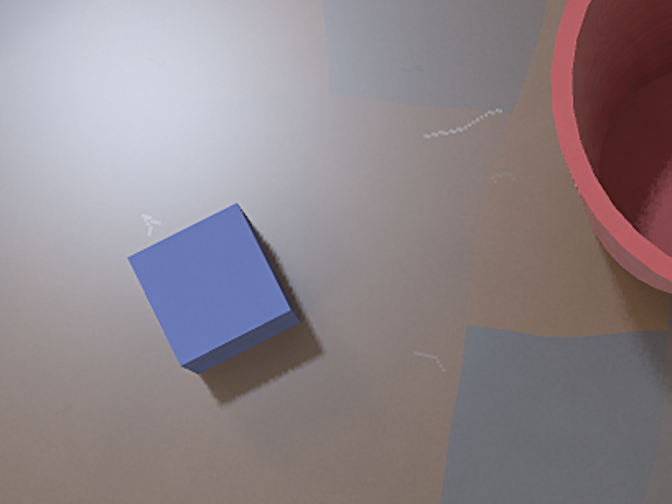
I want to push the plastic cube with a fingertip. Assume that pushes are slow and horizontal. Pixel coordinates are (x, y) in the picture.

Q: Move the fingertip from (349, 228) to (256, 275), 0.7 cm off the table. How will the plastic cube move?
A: It slides along with almost no turn.
